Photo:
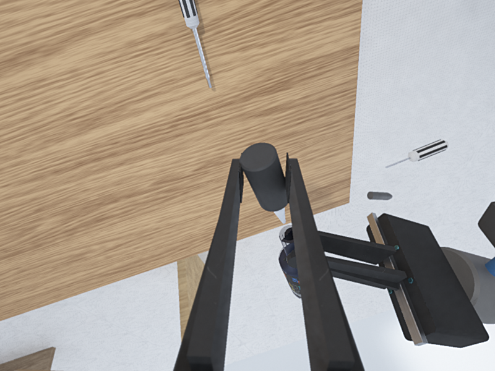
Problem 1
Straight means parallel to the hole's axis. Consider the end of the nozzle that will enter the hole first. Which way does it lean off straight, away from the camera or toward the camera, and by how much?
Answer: Away from the camera, 5°
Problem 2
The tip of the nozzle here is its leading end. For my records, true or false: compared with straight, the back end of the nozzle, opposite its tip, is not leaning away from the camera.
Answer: True
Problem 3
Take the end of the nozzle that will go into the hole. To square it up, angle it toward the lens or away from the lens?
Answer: Toward the lens
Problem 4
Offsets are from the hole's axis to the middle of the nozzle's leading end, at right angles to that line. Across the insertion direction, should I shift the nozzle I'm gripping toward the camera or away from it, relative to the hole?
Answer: I should shift it away from the camera.
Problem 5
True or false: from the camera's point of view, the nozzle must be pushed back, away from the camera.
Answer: True
